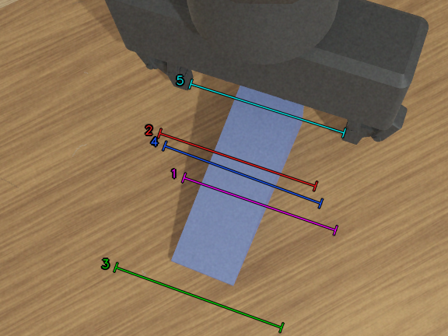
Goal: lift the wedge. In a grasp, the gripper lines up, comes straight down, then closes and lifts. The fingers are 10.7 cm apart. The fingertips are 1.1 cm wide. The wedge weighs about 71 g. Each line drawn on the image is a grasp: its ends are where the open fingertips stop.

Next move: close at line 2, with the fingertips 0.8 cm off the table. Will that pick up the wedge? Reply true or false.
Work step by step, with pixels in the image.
Open fingertips: (159, 133) and (315, 186)
Way in: clear.
The fingers overlap it by 1.3 cm from their tips.
Width at the pads: 4.1 cm
Once gripped, the pads press on it head-on.
Weight: about 71 g
Center of mass: (247, 163), 0.1 cm horizontally from the middle of where it's gripped
The pads can hold that.
Answer: true
